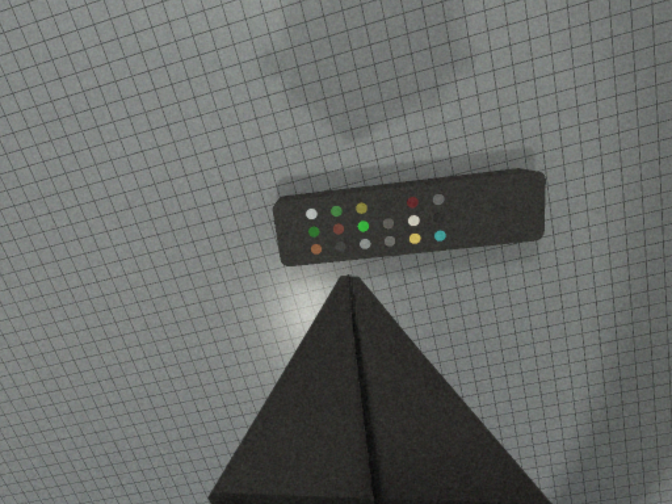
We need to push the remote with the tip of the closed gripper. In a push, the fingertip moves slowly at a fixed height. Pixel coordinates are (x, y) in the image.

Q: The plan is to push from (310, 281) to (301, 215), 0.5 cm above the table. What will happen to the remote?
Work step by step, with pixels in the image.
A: In the image, it goes mostly up.
The center of mass is at (403, 217).
The push's line passes left of the center of mass.
Pushing up, left of the center of mass, turns it clockwise.
Answer: It slides, and turns clockwise by about 20° (seen from above).
